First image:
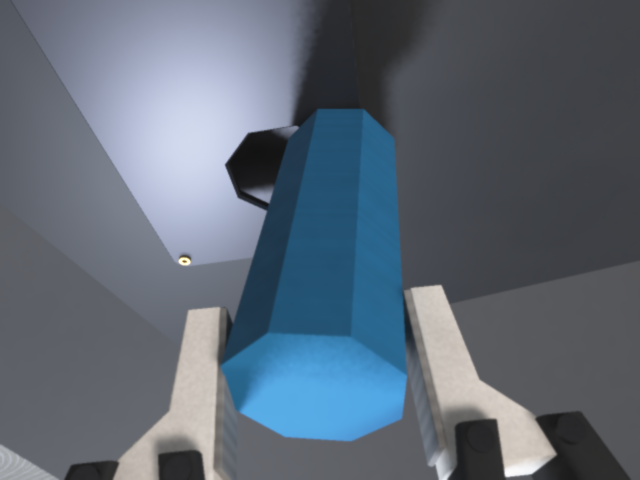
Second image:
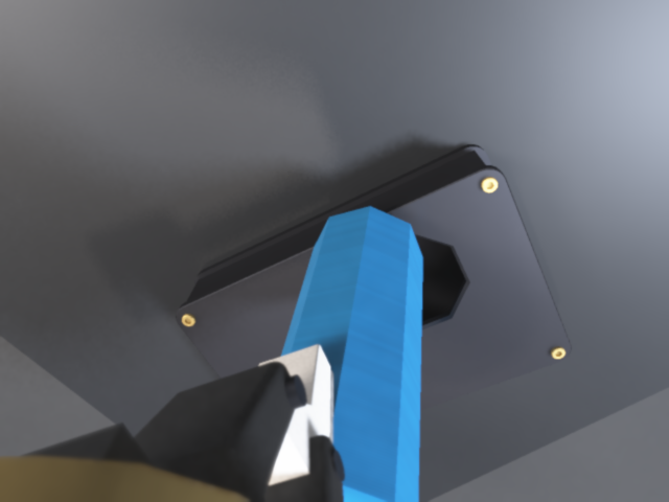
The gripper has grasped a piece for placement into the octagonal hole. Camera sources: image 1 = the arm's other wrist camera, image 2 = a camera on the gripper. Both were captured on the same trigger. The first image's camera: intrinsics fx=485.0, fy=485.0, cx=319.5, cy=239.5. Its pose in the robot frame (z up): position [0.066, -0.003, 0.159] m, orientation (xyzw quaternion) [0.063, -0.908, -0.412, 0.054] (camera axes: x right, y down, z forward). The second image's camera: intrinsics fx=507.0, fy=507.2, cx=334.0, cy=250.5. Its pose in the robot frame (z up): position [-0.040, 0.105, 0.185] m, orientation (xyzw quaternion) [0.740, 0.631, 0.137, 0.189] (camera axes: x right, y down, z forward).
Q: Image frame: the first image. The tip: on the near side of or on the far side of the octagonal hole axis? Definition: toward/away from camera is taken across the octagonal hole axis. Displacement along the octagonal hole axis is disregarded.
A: near side

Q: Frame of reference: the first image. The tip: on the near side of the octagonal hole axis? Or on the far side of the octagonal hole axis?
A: near side

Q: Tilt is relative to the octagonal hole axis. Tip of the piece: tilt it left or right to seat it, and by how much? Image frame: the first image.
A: Left by 8°

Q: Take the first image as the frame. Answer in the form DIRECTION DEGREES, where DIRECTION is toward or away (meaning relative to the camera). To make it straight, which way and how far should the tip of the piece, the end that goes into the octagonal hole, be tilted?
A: toward 10
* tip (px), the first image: (341, 157)
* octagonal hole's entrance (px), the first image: (285, 173)
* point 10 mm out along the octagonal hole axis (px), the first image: (284, 193)
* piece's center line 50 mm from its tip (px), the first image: (329, 256)
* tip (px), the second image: (367, 252)
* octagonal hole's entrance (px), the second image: (410, 285)
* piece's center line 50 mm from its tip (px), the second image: (348, 369)
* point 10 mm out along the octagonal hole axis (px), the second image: (413, 301)
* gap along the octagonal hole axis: 4.0 mm
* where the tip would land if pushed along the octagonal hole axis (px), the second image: (367, 247)
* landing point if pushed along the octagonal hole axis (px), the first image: (340, 149)
